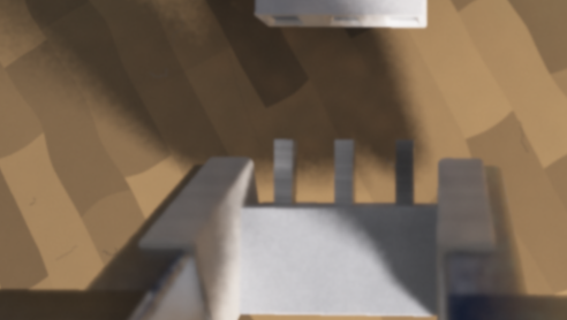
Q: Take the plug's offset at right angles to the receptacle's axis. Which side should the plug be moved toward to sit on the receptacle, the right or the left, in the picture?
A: left

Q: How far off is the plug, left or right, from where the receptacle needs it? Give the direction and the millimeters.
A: 1 mm right

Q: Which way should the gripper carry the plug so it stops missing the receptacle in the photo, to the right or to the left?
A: It should carry it to the left.
